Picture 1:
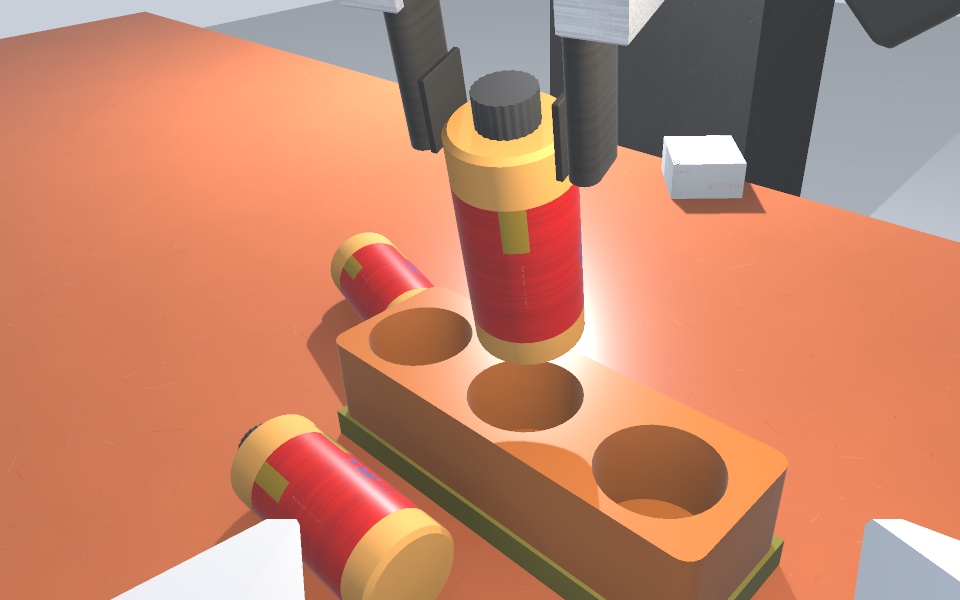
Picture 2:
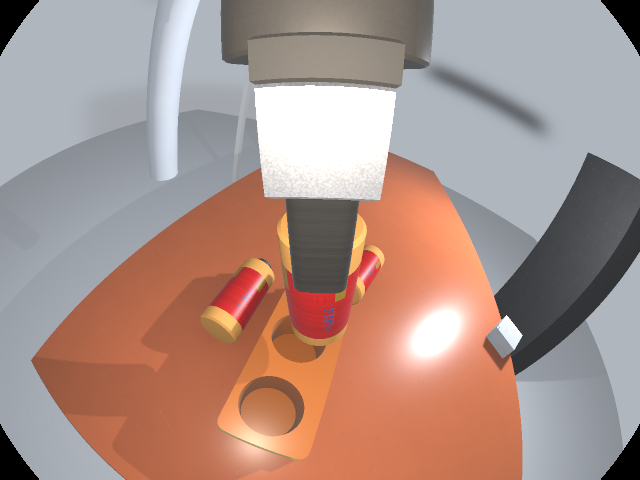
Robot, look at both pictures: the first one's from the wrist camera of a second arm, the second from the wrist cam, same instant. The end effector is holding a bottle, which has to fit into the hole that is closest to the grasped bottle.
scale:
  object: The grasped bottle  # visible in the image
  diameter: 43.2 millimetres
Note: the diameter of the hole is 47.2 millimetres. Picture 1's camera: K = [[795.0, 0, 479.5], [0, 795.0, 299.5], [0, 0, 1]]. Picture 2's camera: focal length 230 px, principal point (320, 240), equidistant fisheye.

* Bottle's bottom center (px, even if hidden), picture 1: (530, 326)
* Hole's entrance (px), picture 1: (525, 393)
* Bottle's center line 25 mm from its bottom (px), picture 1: (525, 281)
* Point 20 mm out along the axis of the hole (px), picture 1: (524, 352)
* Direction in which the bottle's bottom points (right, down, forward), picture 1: [0.12, 0.71, 0.69]
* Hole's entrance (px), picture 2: (299, 337)
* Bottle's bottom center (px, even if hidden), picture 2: (319, 321)
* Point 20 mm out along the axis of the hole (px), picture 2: (304, 325)
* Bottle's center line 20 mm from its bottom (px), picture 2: (319, 308)
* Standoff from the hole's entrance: 25.1 mm
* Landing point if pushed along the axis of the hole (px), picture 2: (311, 336)
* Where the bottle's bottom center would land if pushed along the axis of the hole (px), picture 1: (531, 377)

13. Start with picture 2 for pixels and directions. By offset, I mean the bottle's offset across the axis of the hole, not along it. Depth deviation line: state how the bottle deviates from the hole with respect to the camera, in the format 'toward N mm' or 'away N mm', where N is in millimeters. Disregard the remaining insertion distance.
away 5.8 mm

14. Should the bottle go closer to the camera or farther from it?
Closer

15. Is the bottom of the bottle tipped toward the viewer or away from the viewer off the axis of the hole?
Away

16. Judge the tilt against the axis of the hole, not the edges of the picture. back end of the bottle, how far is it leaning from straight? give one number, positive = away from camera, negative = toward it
-7°
